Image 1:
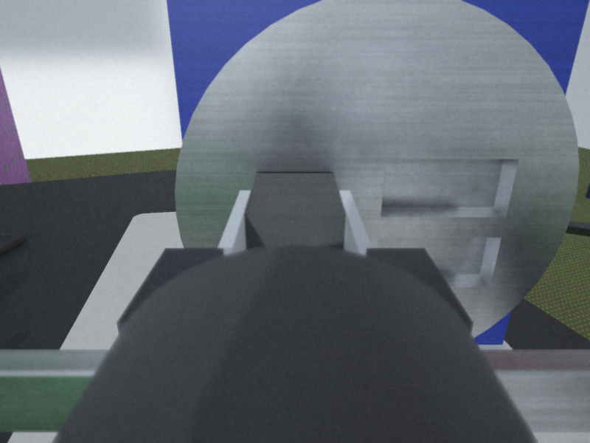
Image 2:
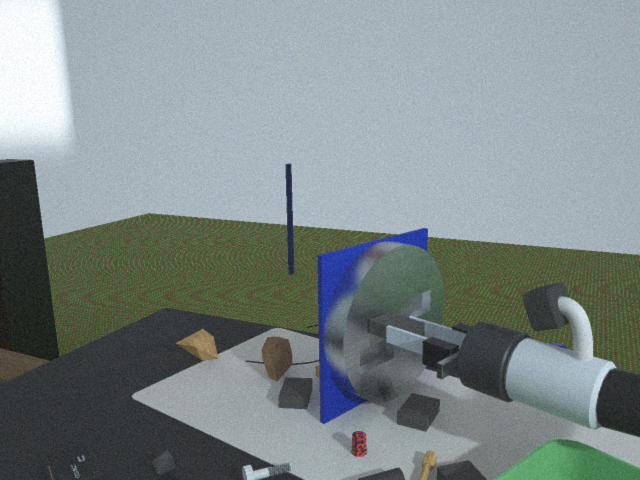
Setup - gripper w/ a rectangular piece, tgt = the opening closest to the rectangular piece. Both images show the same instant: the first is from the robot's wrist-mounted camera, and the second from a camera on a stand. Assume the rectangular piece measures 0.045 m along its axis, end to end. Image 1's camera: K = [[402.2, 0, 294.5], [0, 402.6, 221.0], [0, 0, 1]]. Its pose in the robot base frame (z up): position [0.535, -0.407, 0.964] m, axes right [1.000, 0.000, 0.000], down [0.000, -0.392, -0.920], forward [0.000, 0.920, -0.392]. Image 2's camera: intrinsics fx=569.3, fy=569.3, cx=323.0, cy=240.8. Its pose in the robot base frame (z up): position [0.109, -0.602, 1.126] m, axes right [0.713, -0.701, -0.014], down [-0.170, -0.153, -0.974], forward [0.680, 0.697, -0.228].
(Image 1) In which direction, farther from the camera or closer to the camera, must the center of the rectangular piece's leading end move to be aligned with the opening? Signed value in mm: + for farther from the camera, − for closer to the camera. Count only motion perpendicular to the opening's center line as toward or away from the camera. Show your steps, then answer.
Image 1: leading end at (294, 189), opening at (295, 188)
Image 2: leading end at (379, 322), opening at (377, 322)
Let g be the gap along the axis, d the offset away from image 1's camera, and s the offset to the right in image 1
s ≈ -0.1 mm
In image 1 it looks 0.4 mm out along the axis: 0.32 g + 0.95 d = 0.4
In image 2 it looks 1.4 mm out along the axis: 0.8 g + 0.27 d + 0.53 s = 1.4
Solving: g = 1.9 mm, d = -0.2 mm
So: 0.2
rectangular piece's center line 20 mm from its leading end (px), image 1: (294, 206)
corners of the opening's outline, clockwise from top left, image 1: (256, 171), (333, 171), (332, 205), (257, 205)
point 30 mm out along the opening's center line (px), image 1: (295, 215)
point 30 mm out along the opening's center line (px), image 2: (401, 329)
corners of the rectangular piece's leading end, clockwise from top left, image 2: (369, 319), (389, 311), (388, 324), (369, 333)
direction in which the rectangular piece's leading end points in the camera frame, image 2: [-0.70, -0.15, 0.70]
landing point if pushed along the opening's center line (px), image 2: (377, 321)
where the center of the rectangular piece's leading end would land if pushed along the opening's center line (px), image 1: (294, 188)

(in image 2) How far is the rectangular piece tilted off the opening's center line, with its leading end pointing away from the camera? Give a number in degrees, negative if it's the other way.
0
